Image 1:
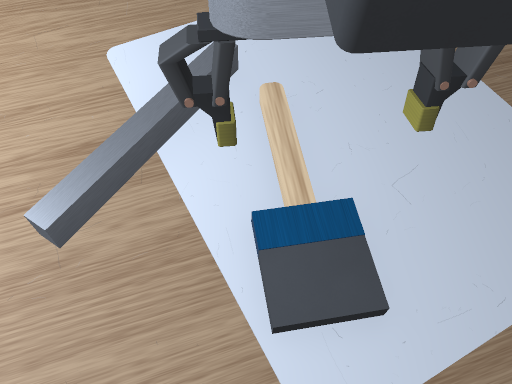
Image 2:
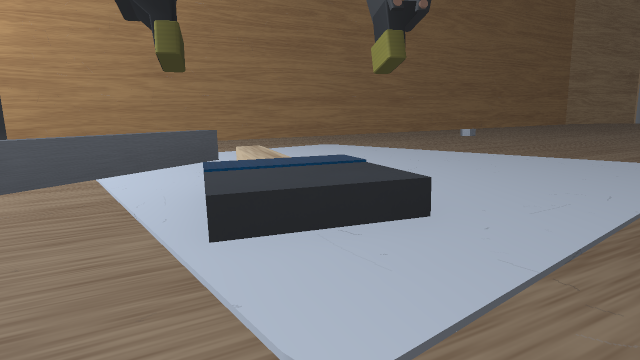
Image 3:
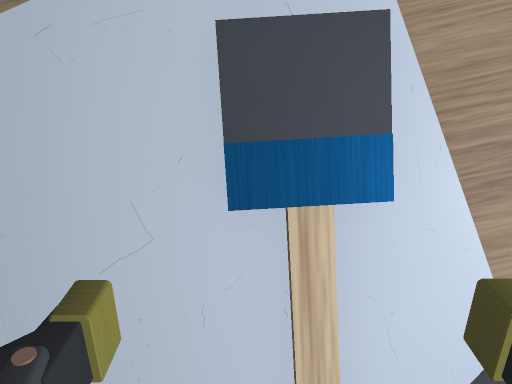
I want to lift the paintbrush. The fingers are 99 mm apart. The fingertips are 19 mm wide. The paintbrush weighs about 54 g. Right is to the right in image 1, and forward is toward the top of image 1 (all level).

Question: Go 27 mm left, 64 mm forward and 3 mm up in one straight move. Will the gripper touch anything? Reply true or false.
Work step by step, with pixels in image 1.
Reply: Path of the gripper's tip: (323, 128) to (273, 48)
Height above the table: 57 mm to 60 mm
Nothing is in the way.
Answer: false
